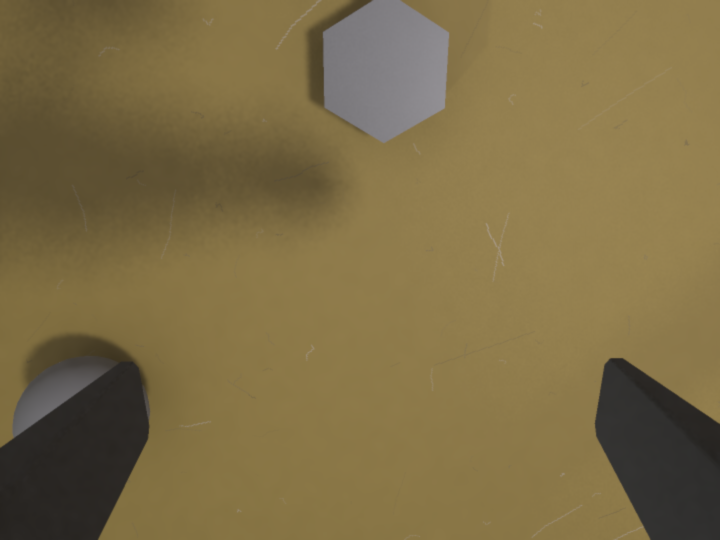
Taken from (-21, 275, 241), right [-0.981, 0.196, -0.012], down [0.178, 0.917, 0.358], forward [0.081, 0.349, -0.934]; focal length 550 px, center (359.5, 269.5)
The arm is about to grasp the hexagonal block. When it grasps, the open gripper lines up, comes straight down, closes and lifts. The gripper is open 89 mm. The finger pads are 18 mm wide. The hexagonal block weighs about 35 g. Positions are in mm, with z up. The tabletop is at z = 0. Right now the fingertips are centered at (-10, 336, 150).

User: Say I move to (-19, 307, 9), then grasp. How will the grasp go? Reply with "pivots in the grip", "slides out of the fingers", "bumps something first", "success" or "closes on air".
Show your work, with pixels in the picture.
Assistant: Open fingertips: (268, 143) and (483, 140)
Their height above the table: 9 mm
Way in: clear.
The fingers overlap it by 11 mm from their tips.
They meet a corner or a slope.
That's too steep for friction to hold.
Answer: slides out of the fingers
